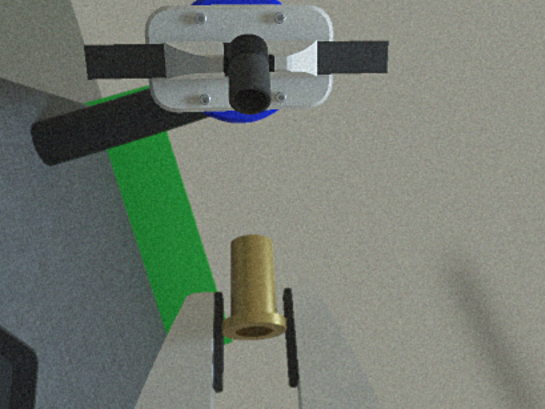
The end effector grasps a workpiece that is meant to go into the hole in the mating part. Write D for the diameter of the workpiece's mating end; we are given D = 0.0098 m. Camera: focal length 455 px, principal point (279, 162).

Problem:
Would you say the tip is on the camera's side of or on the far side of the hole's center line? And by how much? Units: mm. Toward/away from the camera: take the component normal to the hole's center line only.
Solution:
Camera's side, 1.6 mm
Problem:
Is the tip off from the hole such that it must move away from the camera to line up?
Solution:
Yes
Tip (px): (251, 244)
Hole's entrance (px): (250, 101)
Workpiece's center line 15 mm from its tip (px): (253, 308)
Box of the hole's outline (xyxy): [233, 89, 267, 112]
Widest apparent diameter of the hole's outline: 34 px
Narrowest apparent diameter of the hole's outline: 24 px
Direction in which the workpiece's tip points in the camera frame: [-0.07, -0.81, 0.58]
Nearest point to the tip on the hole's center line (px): (255, 246)
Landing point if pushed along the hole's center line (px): (246, 97)
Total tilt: 0°
